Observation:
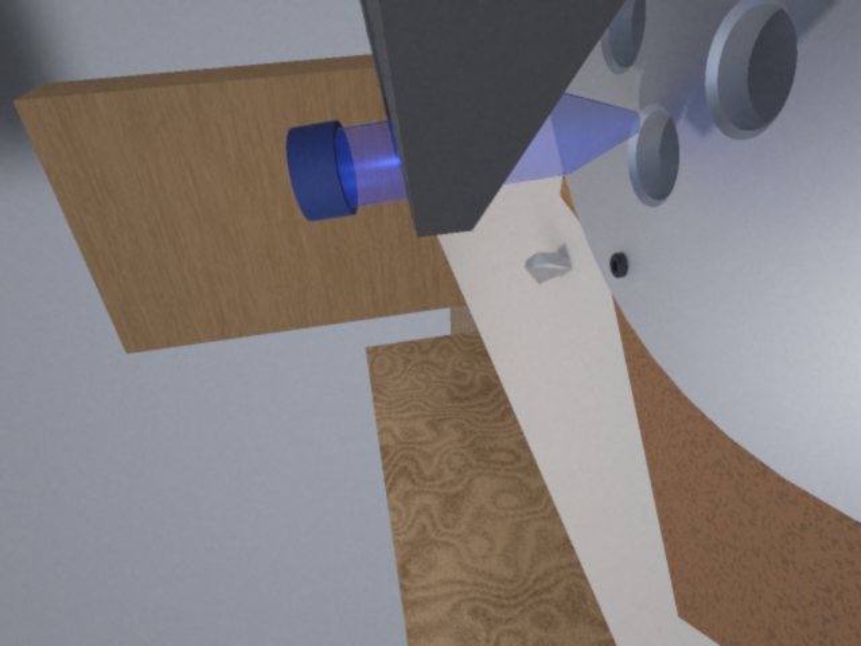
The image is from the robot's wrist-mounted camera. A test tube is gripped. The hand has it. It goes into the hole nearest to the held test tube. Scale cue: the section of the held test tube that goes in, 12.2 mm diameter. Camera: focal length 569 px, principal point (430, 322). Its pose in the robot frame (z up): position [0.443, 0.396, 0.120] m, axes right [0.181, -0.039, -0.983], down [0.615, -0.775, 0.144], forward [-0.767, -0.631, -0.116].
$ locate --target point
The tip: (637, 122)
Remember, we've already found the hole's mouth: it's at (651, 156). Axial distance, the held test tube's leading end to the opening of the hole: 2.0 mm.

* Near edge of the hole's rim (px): (675, 155)
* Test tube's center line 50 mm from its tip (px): (316, 173)
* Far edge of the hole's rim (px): (630, 158)
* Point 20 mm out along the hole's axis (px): (525, 171)
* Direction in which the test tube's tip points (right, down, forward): [0.99, -0.13, -0.09]
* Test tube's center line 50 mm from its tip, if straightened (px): (303, 158)
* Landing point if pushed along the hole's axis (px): (650, 120)
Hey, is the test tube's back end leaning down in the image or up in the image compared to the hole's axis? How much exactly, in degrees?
Down, 2°
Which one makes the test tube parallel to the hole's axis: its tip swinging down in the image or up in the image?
Down
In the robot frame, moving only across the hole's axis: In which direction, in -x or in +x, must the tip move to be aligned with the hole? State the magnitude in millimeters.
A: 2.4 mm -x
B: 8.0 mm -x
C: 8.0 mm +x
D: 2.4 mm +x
D
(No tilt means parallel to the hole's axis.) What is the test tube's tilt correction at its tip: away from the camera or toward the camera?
The tip needs 12° away from the camera.
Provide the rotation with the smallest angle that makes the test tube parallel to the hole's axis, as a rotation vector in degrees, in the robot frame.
[-7, 10, 0]
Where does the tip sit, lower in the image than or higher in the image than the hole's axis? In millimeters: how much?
Higher, 5.3 mm
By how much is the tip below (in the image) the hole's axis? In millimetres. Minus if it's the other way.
-5.3
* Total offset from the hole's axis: 5.3 mm
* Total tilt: 12°
